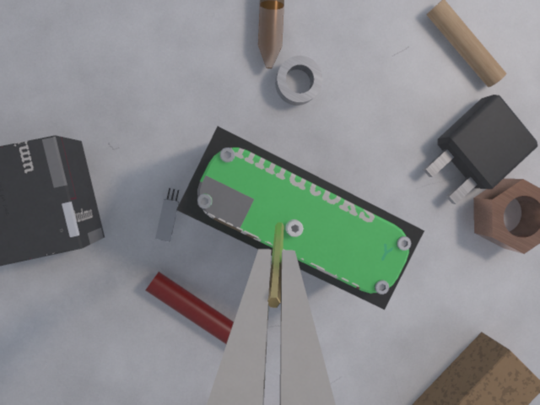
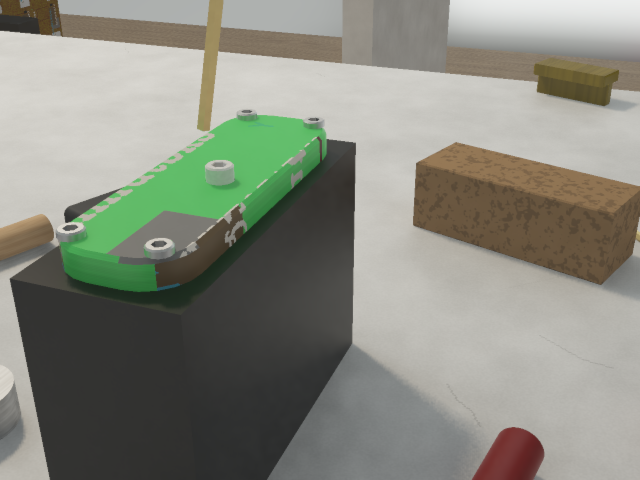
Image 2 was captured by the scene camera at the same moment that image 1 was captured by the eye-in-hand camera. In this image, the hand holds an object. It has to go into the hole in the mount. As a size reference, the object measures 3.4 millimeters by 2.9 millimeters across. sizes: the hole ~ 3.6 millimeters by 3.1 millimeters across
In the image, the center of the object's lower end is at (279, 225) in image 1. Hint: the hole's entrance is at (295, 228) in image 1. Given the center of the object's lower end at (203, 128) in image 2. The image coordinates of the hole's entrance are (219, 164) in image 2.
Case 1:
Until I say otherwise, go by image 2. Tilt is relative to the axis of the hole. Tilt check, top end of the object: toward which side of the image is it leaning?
Right
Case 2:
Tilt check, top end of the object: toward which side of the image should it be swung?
Left
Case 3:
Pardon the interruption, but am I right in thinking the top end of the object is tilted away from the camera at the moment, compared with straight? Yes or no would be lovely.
No
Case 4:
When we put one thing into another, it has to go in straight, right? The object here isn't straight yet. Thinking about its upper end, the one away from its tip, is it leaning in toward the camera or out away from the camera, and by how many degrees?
In toward the camera, 7.6 degrees.
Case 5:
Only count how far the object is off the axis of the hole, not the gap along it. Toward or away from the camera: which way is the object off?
Toward the camera
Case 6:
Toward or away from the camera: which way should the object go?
Away from the camera
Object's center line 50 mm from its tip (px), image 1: (275, 274)
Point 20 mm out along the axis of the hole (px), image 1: (302, 235)
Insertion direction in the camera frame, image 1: [-0.08, -0.07, 0.99]
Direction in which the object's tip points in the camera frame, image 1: [0.04, -0.23, 0.97]
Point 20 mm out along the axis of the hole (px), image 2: (214, 83)
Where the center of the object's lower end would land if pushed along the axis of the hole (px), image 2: (206, 176)
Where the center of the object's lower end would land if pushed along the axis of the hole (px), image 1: (276, 222)
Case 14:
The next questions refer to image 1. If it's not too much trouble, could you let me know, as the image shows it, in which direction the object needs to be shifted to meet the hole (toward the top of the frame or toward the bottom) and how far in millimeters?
Toward the bottom of the frame, 3 mm
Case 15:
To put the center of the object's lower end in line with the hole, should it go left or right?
Right
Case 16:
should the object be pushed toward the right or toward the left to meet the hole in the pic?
toward the right
